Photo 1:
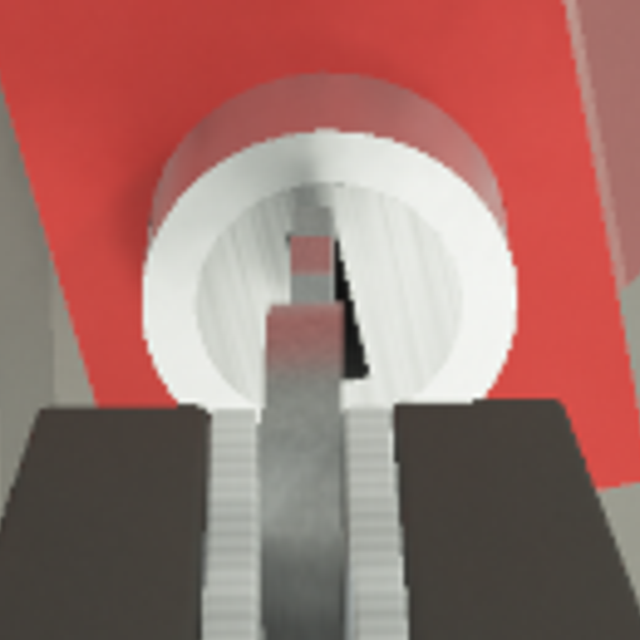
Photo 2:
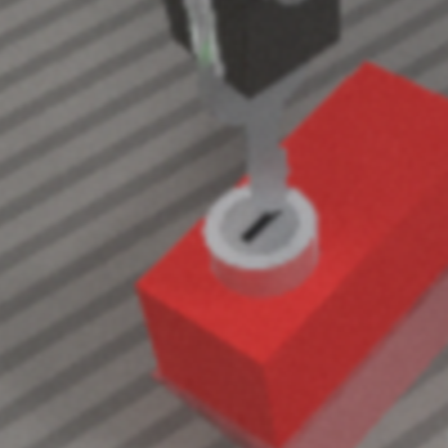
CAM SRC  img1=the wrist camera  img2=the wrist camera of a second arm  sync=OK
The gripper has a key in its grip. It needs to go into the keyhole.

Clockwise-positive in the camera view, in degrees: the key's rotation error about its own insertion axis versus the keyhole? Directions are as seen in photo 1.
12°
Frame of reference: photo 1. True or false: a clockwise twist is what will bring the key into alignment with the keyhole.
False
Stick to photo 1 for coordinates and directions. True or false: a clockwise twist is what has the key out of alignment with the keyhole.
True
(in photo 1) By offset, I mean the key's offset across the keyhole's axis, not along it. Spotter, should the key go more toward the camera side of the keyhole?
No
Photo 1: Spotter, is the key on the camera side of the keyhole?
Yes
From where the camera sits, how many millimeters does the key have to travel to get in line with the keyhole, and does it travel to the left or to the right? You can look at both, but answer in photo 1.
0.7 mm, to the right
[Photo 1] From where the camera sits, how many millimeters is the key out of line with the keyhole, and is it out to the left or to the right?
0.7 mm, to the left
